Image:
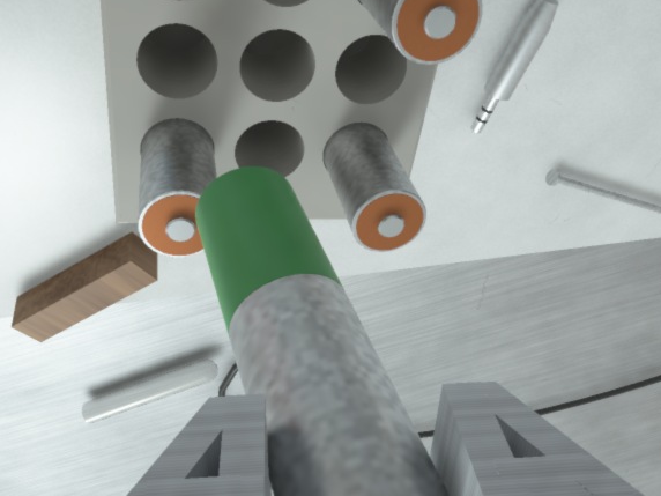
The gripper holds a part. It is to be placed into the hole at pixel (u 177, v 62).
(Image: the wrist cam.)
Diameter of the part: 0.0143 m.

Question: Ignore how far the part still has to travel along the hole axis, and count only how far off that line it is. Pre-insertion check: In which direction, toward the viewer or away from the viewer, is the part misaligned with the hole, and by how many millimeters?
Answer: Away from the viewer, 5.3 mm
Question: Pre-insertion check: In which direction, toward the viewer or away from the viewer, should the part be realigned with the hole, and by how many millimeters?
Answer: Toward the viewer, 5.3 mm
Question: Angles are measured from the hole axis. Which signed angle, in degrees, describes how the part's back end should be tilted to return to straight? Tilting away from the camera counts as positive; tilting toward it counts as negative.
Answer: -2°
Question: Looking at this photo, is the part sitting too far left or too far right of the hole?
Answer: It's sitting too far right.
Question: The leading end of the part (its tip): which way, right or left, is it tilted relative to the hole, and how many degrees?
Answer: Left, 7°
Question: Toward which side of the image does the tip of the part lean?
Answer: Left
